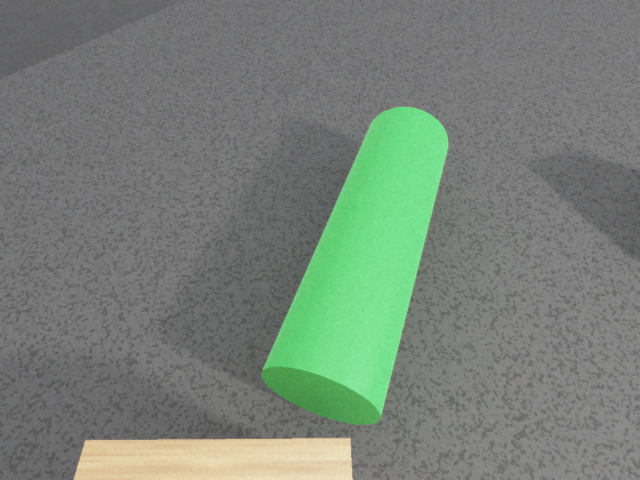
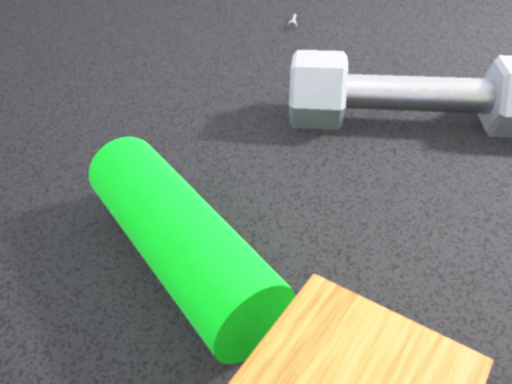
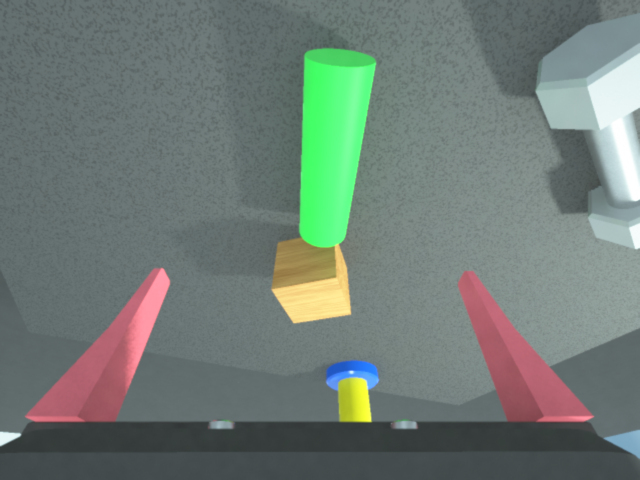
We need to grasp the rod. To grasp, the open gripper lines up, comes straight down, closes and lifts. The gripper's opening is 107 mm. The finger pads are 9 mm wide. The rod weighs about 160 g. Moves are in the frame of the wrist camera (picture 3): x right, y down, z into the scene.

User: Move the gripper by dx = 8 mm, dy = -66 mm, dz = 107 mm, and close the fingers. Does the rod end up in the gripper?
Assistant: Yes.
